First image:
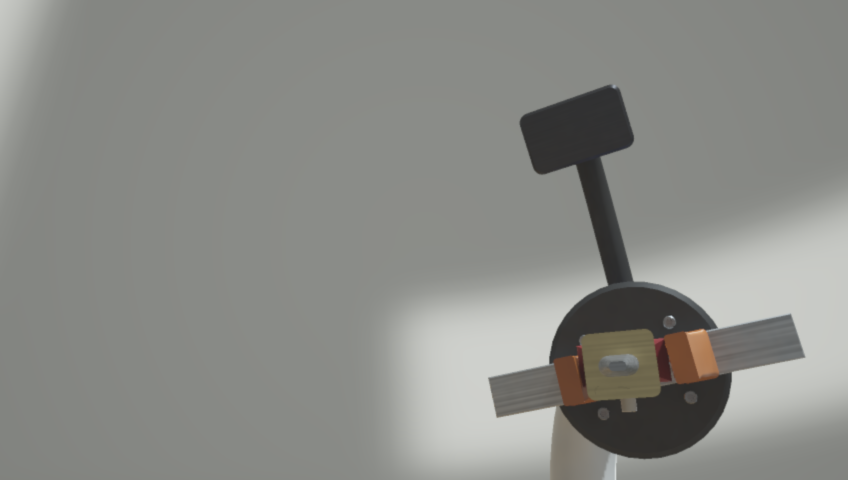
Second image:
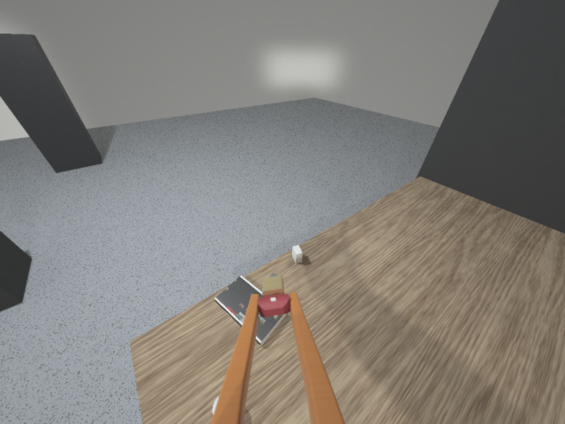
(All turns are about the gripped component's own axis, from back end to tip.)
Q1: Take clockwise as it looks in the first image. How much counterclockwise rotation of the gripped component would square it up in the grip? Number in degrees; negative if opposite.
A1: 7.2

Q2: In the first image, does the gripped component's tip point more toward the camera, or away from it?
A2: Toward
